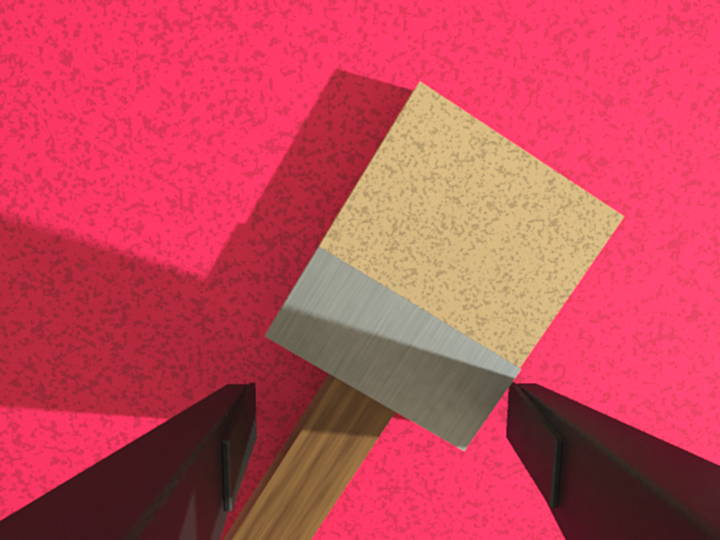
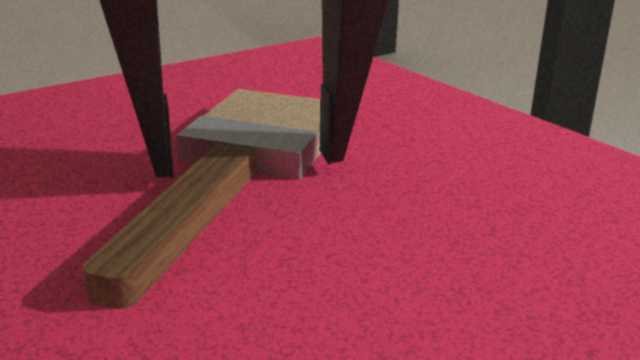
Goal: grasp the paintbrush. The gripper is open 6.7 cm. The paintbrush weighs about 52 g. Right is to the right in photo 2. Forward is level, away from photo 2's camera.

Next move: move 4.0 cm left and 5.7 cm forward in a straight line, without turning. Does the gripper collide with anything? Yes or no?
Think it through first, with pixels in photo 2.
Path of the gripper's tip: [249, 163] to [181, 115]
Height above the table: 0.6 cm to 0.6 cm
After 0.4 cm, a finger hits the paintbrush at [315, 133].
Answer: Yes
